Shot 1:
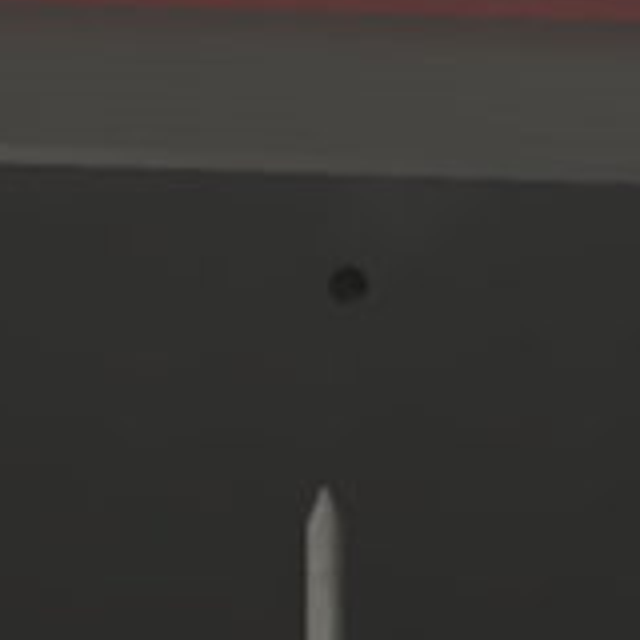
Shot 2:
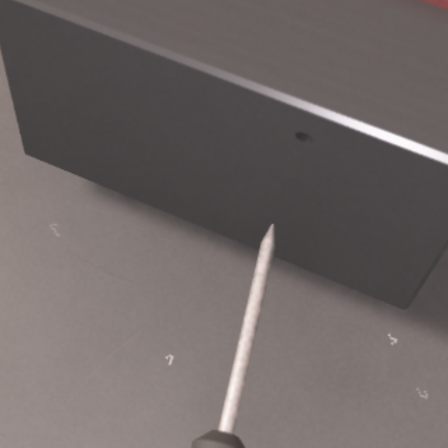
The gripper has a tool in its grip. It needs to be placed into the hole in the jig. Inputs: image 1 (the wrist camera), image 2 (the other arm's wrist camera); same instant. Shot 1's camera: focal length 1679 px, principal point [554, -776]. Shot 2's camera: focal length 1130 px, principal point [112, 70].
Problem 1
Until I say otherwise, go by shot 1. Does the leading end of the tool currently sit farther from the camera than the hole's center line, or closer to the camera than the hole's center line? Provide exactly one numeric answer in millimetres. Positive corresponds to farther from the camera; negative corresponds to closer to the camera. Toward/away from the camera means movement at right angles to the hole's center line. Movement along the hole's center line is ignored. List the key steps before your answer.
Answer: Shot 1: tip at [324, 490], hole at [348, 285]
Shot 2: tip at [272, 224], hole at [304, 137]
Let g be the gap along the axis, d the offset away from shot 1's camera, and s the offset to the right in shot 1
s ≈ 1.3 mm
In shot 1 it looks 10.9 mm out along the axis: 0.54 g + 0.84 d - 0.01 s = 10.9
In shot 2 it looks 12.8 mm out along the axis: 0.89 g + 0.44 d + 0.06 s = 12.8
Solving: g = 11.5 mm, d = 5.6 mm
Answer: 5.6
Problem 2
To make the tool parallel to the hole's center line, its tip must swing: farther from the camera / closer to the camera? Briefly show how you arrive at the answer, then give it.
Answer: Tip at [324, 490]
10 mm back along its center line: [325, 619]
If it were straight, that would be at [298, 622]
The difference has a component of 7.3 px closer to the camera
At about 17.45 px/mm, that's 7.3 / 17.45 = 0.4 mm
Its tail end leans asin(0.4 / 10) = 2° that way, so its tip points farther from the camera
Answer: closer
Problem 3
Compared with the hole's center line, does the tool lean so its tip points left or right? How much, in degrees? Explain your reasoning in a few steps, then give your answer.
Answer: Tip at [324, 490]
10 mm back along its center line: [325, 619]
If it were straight, that would be at [298, 622]
The difference has a component of 26.1 px right
At about 17.51 px/mm, that's 26.1 / 17.51 = 1.5 mm
Its tail end leans asin(1.5 / 10) = 9° that way, so its tip points left
Answer: 9 deg left
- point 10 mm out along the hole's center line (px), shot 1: [326, 384]
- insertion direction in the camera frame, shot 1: [0.02, 0.00, 1.00]
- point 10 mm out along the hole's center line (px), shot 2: [279, 198]
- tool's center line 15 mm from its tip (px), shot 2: [249, 326]
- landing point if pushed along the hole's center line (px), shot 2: [301, 155]
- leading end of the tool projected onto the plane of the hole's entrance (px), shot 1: [350, 365]
